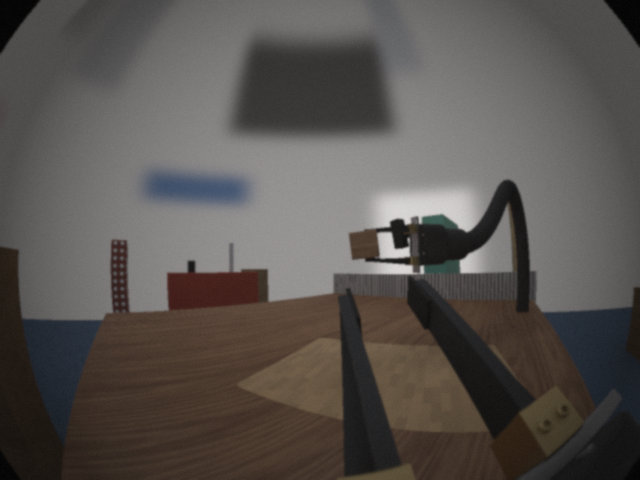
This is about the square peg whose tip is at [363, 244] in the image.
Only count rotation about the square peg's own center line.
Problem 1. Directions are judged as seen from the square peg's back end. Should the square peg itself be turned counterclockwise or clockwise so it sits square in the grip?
Counterclockwise

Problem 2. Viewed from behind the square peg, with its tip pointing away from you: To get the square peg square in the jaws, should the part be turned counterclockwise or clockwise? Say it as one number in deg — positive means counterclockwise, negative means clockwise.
5.6

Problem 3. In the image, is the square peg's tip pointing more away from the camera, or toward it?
Toward

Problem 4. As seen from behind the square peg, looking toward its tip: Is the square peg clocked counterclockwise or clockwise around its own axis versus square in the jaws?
Clockwise

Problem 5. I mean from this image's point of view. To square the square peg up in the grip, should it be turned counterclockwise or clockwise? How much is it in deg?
Clockwise, 5.6°
